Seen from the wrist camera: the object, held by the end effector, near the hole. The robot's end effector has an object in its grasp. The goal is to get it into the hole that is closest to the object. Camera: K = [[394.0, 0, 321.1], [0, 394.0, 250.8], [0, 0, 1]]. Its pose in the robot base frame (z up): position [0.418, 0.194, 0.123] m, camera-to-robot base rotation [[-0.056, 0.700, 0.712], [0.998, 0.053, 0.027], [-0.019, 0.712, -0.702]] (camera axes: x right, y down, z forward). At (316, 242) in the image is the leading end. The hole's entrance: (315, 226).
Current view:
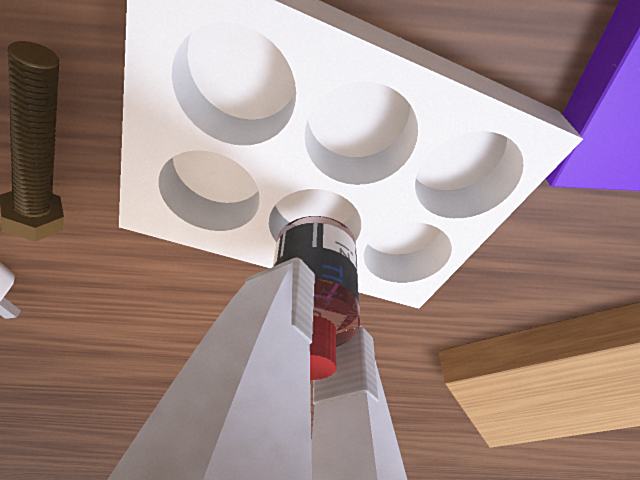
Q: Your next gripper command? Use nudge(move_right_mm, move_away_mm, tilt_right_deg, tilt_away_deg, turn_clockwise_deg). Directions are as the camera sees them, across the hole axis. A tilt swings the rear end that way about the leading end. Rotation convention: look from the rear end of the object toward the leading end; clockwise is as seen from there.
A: nudge(-0.7, -1.1, 0, 0, 0)

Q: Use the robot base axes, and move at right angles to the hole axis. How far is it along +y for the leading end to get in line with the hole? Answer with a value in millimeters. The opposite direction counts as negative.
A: -0.7

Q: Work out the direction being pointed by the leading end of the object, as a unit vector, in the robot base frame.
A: [0.00, 0.01, -1.00]

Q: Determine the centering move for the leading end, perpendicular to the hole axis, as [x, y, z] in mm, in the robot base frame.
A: [-1.1, -0.7, 0.0]
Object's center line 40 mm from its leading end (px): (311, 342)
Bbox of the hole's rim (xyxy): [268, 188, 361, 258]
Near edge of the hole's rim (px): (316, 189)
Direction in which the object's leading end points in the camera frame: [0.02, -0.71, 0.70]
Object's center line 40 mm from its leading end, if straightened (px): (312, 342)
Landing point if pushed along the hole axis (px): (317, 229)
